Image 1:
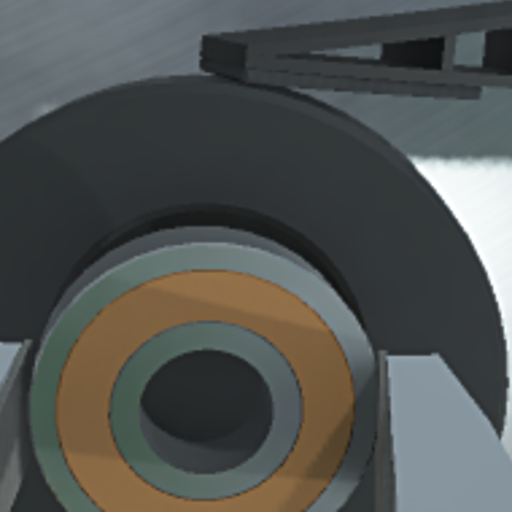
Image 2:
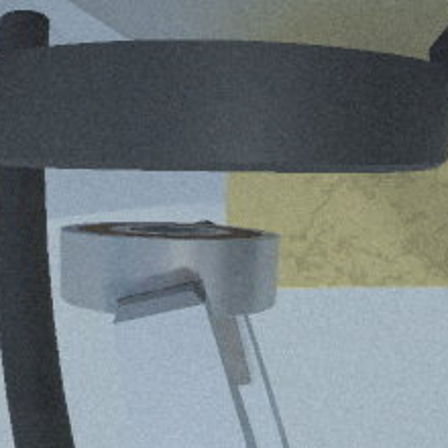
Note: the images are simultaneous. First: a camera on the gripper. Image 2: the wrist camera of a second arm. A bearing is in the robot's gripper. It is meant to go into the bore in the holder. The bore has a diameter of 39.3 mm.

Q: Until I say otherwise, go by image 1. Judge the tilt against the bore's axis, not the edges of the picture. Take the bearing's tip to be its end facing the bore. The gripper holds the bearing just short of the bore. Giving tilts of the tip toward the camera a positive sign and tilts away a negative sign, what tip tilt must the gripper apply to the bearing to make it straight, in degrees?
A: +3°

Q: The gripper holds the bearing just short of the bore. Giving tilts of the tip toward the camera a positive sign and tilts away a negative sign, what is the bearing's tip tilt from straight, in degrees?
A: -3°

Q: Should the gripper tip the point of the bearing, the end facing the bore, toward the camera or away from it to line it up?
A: Toward the camera

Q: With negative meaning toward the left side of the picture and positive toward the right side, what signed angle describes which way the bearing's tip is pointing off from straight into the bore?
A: -6°

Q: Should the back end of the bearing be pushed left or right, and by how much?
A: Left, 6°

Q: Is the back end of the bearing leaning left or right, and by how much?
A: Right, 6°

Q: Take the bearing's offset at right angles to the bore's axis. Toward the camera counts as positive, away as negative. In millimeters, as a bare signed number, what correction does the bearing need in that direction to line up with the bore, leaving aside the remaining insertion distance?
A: -1.0

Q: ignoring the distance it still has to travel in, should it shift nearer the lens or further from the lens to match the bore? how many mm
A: further from the lens, 1.0 mm
